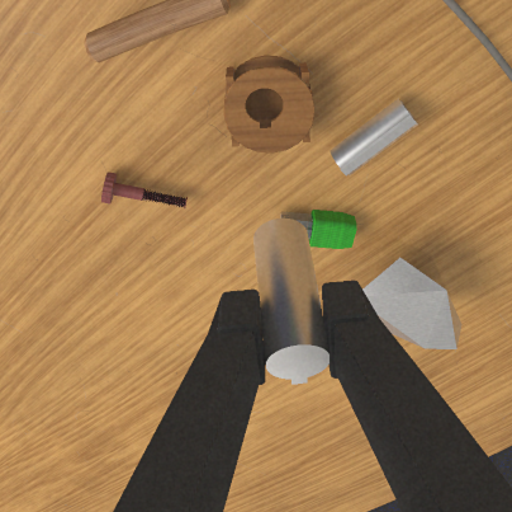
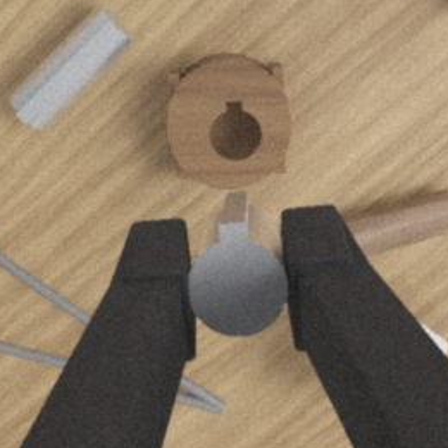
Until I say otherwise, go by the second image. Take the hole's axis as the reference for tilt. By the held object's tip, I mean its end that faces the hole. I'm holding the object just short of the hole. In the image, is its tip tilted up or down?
Down
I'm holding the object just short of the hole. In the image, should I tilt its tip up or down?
Up
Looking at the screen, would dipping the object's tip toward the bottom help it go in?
No
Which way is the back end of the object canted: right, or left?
It's canted left.
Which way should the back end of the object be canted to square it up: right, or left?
It should be canted right.
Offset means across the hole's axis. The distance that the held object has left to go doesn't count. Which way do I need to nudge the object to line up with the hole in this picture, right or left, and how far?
Right, 2.0 mm
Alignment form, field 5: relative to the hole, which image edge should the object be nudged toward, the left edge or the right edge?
Right edge
